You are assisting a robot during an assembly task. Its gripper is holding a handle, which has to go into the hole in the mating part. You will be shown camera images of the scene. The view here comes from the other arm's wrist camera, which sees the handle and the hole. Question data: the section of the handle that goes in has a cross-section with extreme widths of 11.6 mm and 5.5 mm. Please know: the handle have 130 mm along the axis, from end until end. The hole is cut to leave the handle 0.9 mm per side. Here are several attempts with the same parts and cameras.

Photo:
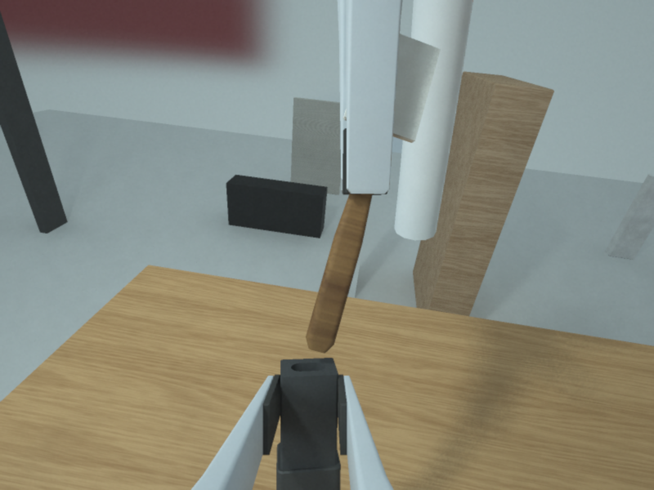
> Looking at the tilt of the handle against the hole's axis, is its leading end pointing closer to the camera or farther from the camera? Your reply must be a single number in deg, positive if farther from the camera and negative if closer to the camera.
-7
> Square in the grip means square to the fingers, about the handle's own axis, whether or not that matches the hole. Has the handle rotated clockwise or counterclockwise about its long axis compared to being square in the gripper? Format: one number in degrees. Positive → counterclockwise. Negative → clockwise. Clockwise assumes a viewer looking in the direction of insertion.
-1
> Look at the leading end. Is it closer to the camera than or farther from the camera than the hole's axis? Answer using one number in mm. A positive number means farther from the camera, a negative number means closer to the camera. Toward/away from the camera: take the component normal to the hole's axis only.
0.5
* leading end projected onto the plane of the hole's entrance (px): [316, 366]
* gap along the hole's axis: 6.4 mm

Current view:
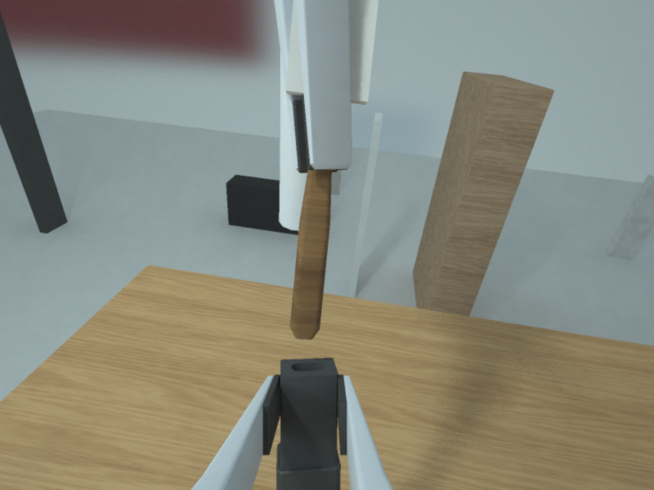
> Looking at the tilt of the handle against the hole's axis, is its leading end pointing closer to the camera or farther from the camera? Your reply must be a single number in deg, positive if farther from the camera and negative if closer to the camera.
-1
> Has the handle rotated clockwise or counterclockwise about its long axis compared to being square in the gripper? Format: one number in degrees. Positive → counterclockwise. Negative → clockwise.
-23
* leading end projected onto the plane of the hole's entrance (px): [303, 366]
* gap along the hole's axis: 11.6 mm

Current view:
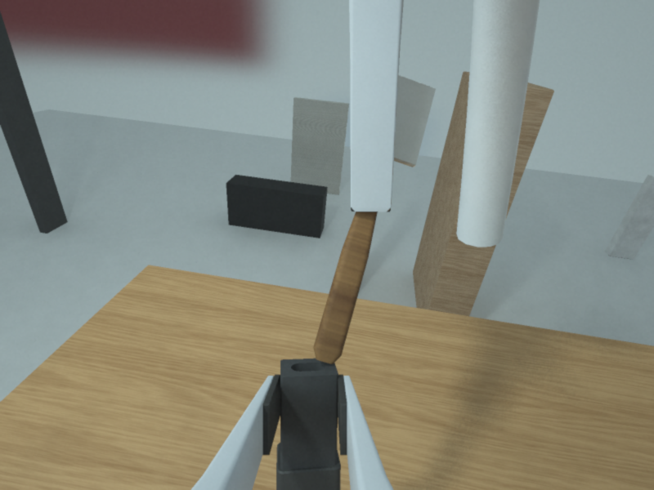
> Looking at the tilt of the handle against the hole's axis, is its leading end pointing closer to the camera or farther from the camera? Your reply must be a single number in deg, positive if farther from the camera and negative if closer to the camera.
-16
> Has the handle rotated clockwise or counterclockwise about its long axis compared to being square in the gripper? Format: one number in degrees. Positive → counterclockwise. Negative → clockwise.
9
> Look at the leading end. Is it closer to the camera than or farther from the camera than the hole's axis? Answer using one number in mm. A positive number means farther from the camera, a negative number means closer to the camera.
1.0
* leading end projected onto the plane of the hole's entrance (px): [324, 365]
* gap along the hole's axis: 1.7 mm

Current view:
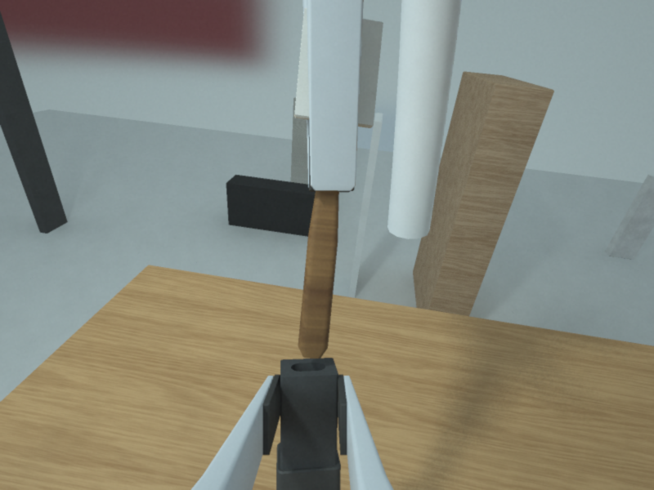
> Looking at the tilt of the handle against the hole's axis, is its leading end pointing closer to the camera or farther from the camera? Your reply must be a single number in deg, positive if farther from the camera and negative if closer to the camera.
-4
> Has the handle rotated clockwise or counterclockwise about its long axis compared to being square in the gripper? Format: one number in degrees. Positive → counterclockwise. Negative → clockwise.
1
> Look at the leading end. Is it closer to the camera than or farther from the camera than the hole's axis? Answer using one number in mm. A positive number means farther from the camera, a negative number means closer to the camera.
-1.2
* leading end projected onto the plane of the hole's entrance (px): [311, 368]
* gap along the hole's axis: 4.5 mm

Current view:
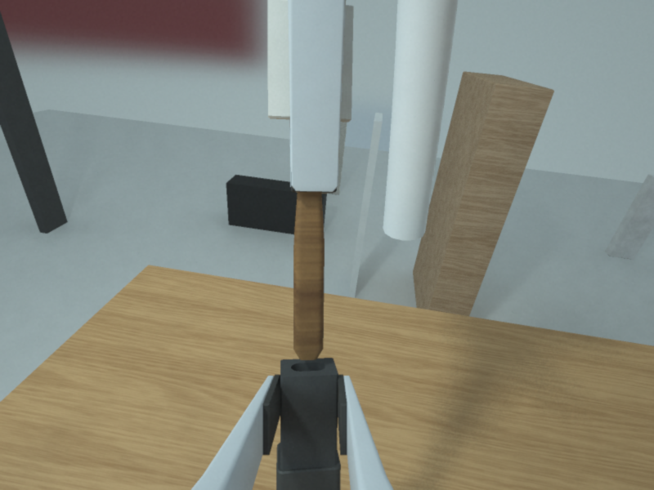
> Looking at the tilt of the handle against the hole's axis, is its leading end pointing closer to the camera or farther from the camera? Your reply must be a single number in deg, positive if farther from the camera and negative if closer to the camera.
0
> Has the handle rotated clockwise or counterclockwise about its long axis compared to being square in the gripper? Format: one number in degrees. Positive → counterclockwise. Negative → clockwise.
0
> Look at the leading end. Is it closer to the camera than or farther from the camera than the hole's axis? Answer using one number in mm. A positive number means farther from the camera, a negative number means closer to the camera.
0.0
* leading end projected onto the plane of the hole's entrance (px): [308, 366]
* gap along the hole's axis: 3.4 mm

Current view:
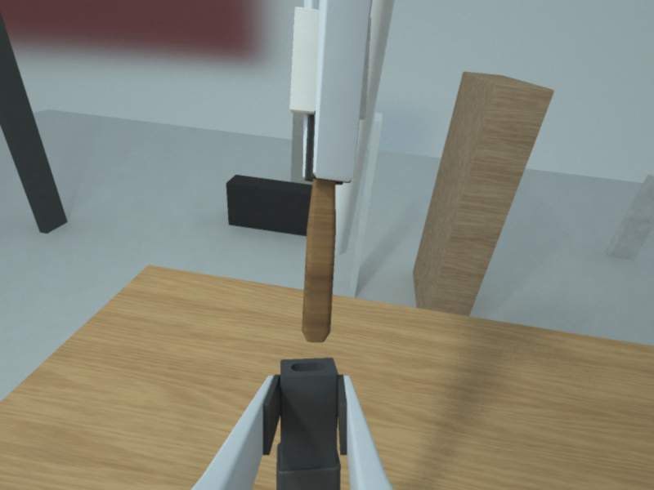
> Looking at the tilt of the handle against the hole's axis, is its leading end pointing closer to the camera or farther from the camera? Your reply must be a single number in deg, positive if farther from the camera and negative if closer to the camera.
-4
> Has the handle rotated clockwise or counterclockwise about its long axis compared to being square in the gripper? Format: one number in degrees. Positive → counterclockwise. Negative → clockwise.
-15
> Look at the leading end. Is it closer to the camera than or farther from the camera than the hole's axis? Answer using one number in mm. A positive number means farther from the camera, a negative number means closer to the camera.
5.0
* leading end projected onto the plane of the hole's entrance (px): [315, 361]
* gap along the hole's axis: 8.4 mm
